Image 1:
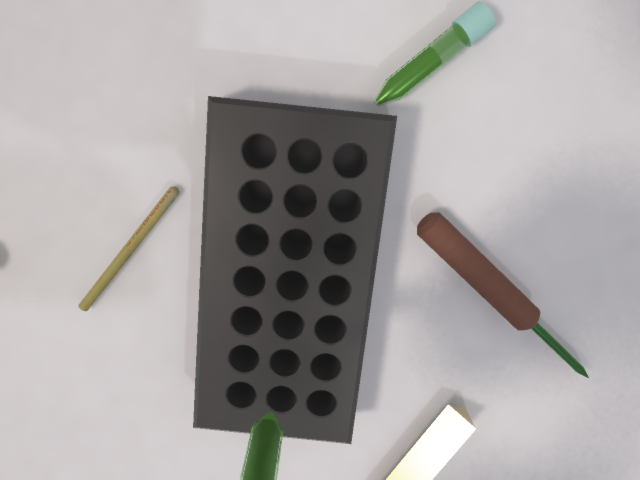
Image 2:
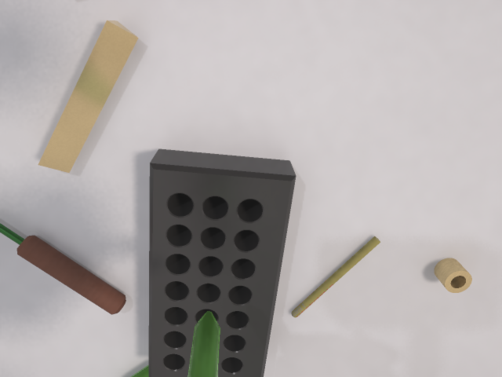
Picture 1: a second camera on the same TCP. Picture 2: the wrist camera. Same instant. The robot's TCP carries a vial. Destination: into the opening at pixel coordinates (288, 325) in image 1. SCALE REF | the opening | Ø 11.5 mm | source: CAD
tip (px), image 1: (270, 415)
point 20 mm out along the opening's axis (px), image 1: (283, 351)
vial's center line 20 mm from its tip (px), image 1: (261, 463)
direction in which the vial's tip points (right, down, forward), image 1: [0.02, -0.25, 0.97]
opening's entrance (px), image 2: (210, 267)
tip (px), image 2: (208, 313)
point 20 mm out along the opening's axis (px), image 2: (207, 294)
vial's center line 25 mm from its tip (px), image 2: (203, 369)
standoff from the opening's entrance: 42.5 mm
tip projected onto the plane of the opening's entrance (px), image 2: (214, 251)
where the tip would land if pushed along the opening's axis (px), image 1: (282, 347)
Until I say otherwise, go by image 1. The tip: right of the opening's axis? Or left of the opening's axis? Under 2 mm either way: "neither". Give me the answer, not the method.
neither
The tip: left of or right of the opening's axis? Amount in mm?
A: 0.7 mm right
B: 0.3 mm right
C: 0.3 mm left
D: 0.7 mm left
D
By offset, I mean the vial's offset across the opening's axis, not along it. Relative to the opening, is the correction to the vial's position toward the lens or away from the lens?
Toward the lens
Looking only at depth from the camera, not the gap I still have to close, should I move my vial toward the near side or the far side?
Toward the near side.
